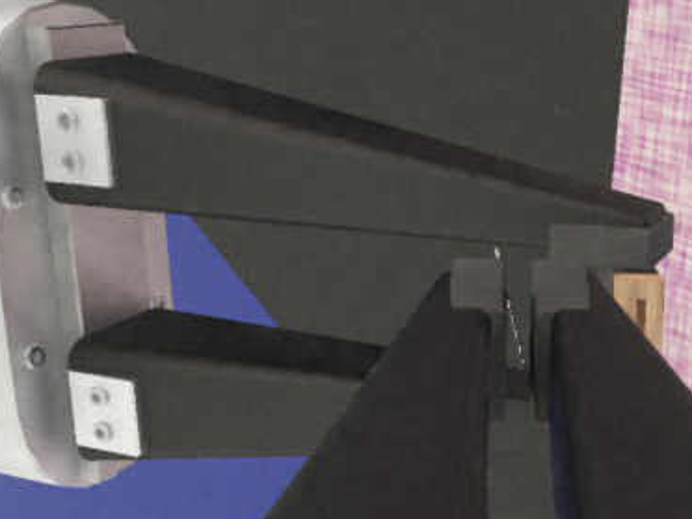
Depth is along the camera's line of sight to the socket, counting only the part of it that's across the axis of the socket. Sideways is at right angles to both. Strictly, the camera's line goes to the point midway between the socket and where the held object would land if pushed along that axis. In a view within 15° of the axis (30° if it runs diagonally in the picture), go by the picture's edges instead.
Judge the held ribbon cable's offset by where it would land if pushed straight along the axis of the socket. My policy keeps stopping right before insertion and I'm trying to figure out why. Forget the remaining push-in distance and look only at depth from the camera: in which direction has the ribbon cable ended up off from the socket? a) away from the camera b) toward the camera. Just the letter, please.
b
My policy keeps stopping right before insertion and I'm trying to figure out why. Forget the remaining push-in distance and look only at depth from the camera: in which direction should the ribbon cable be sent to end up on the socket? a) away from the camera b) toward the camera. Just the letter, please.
a
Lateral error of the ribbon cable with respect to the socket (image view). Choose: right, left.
Left
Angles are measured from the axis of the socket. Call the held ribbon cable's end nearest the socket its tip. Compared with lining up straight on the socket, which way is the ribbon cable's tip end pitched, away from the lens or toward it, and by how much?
Away from the lens, 7.2°
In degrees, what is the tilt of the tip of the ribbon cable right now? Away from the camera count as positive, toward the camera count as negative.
+7.2°
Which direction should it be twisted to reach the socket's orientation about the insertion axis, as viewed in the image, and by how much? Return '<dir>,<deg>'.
clockwise,14.0
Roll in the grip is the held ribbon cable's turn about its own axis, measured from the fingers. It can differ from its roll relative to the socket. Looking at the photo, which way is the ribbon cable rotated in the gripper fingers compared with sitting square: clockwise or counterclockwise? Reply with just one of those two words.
counterclockwise
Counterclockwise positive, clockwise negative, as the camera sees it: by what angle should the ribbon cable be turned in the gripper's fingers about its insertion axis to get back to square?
-14.6°
